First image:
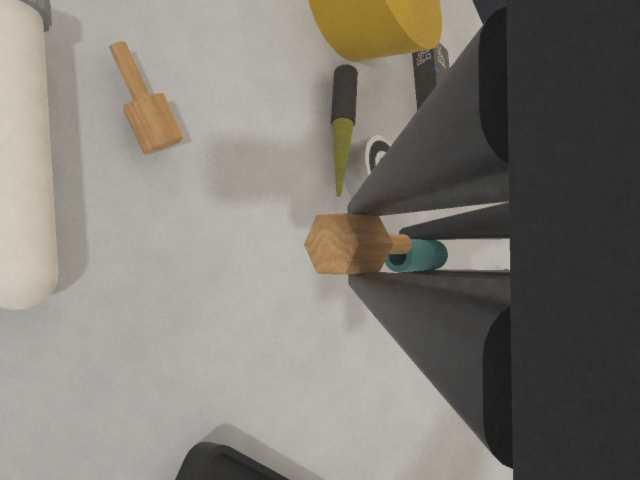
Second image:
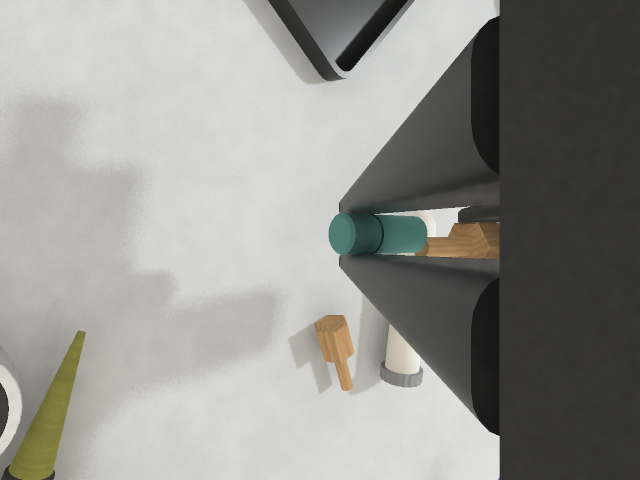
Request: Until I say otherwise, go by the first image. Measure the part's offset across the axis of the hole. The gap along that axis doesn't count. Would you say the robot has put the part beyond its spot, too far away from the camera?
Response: No
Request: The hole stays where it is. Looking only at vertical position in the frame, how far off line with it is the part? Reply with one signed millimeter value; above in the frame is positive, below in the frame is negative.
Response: +3 mm
